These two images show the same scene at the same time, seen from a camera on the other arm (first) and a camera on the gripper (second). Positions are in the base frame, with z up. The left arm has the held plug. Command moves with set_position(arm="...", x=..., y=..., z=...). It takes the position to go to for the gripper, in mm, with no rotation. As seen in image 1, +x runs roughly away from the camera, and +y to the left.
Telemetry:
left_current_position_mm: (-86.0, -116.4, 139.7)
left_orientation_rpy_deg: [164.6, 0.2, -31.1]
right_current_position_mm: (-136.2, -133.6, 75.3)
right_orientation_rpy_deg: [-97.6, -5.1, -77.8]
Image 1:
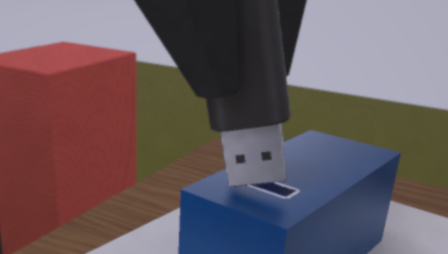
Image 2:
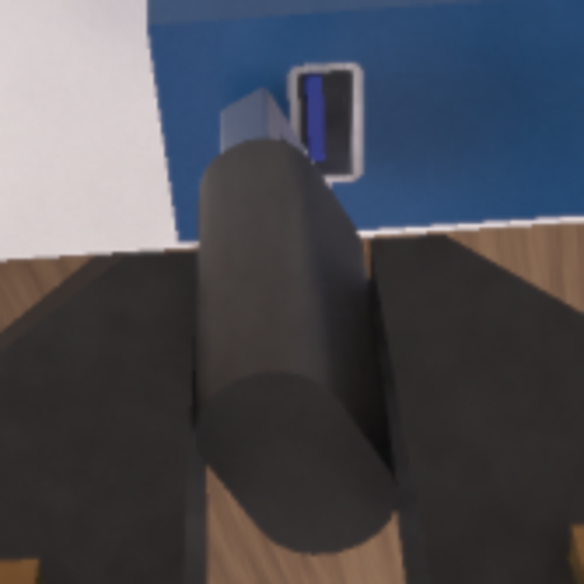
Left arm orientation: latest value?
[164.6, 0.2, -31.1]
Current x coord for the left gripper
-86.0 mm
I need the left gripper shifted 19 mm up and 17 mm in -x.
set_position(arm="left", x=-103.0, y=-116.4, z=158.7)
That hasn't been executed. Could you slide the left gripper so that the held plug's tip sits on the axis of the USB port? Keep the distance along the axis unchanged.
set_position(arm="left", x=-82.0, y=-118.3, z=139.7)
